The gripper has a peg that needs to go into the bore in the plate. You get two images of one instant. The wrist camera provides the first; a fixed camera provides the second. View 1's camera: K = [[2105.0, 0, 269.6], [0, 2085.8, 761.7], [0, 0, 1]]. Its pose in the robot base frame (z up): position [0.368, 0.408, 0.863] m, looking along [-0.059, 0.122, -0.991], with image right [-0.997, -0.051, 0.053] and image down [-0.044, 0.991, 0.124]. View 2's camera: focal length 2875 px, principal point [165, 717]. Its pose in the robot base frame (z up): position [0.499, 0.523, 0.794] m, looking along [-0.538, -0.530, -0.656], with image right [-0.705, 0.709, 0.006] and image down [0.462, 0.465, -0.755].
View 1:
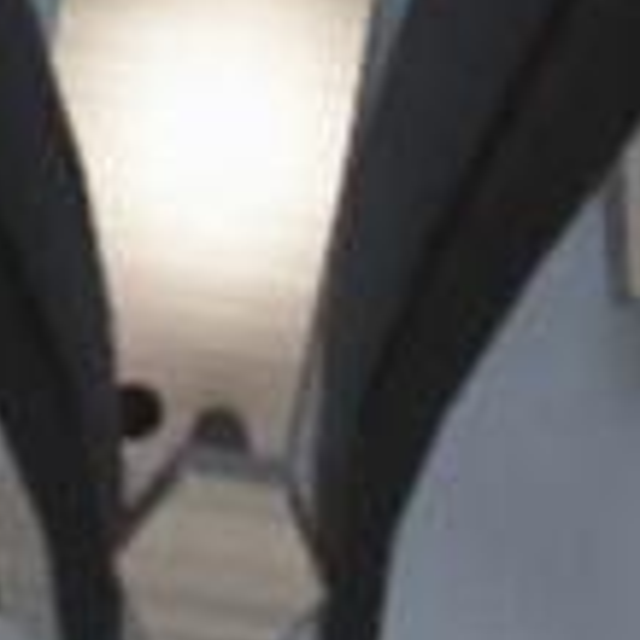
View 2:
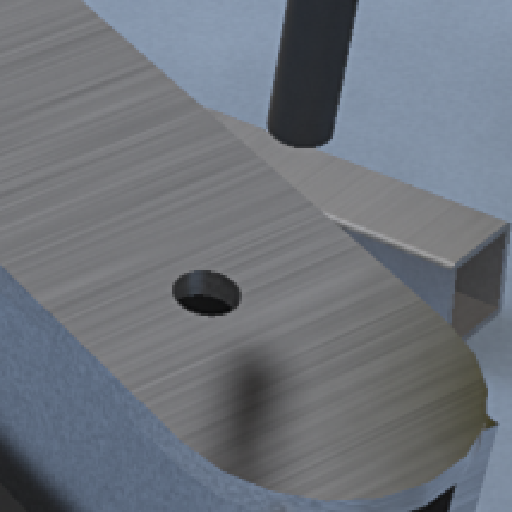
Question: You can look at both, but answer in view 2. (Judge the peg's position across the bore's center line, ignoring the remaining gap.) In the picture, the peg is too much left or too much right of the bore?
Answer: Too much right
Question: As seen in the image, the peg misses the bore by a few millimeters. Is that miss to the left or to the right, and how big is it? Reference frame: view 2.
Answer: To the right, 4.6 mm
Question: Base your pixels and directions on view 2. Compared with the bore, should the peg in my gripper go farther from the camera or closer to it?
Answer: It should go closer to the camera.
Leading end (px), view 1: [219, 437]
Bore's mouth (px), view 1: [134, 412]
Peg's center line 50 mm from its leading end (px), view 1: [219, 556]
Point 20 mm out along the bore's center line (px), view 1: [124, 444]
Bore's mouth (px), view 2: [206, 293]
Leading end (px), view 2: [300, 127]
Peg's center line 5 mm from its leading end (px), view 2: [310, 69]
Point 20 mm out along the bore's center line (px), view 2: [242, 65]
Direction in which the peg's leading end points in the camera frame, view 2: [-0.11, 0.66, 0.75]
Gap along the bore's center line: 11.7 mm
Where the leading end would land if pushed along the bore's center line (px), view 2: [277, 255]
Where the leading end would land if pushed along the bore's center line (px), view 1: [219, 418]
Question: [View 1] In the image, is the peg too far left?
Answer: No
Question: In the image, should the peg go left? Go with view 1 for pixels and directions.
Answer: Yes
